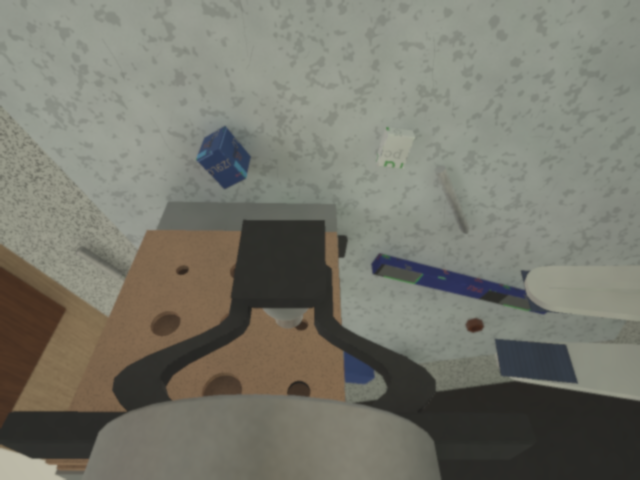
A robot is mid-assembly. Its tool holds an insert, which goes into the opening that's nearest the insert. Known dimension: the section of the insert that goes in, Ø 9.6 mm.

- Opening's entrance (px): (298, 392)
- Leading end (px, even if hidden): (288, 315)
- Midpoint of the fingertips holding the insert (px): (285, 267)
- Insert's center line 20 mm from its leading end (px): (284, 285)
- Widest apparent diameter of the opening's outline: 24 px
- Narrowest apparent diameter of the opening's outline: 23 px
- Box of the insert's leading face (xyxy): [275, 303, 302, 328]
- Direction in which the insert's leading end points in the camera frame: [-0.01, 0.61, 0.79]
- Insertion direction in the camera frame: [-0.02, 0.68, 0.73]
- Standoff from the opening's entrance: 0.0673 m
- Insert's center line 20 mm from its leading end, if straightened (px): (286, 279)
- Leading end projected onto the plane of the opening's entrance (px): (294, 393)

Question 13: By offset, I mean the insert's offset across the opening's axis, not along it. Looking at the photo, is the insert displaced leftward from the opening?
Yes

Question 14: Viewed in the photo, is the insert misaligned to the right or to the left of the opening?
Left

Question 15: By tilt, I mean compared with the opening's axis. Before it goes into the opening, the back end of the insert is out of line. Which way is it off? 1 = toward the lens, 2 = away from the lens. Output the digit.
1

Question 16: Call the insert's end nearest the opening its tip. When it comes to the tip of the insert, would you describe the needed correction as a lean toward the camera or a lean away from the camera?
Toward

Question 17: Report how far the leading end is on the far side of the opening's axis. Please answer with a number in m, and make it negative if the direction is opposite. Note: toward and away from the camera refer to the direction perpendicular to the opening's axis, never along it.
-0.0004
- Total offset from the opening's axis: 0.0022 m
